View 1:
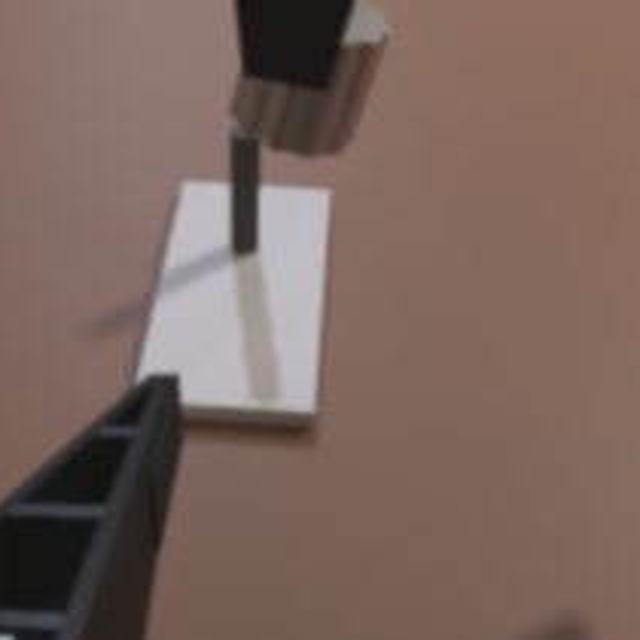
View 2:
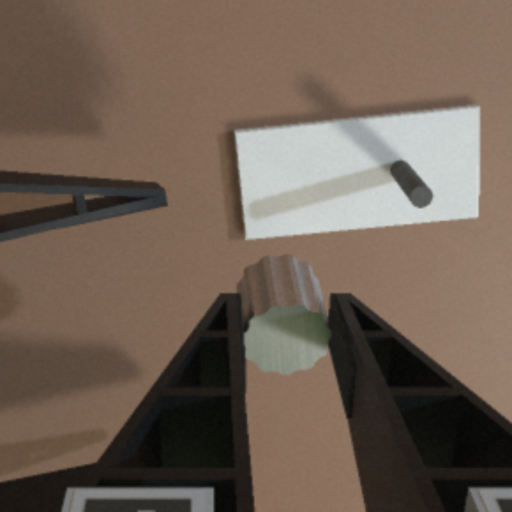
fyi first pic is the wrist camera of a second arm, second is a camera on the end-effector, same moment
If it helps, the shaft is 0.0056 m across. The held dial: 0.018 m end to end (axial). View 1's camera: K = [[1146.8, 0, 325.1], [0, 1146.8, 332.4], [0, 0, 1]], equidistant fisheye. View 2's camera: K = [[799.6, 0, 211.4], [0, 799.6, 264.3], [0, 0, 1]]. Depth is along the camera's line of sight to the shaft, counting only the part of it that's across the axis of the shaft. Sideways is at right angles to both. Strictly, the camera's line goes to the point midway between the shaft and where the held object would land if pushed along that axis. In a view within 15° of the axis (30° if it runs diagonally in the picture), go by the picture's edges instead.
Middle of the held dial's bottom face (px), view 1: [291, 122]
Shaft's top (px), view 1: [245, 130]
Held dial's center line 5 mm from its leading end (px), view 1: [300, 93]
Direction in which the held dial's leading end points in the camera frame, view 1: [-0.27, 0.73, 0.62]
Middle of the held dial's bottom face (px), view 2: [277, 288]
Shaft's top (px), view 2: [421, 197]
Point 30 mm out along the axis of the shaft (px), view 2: [452, 236]
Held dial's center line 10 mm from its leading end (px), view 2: [282, 315]
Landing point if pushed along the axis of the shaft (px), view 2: [272, 250]
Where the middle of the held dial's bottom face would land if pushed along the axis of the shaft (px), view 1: [285, 259]

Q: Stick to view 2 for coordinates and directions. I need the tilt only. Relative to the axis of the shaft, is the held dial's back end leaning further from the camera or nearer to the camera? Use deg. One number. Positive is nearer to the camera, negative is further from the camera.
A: -13
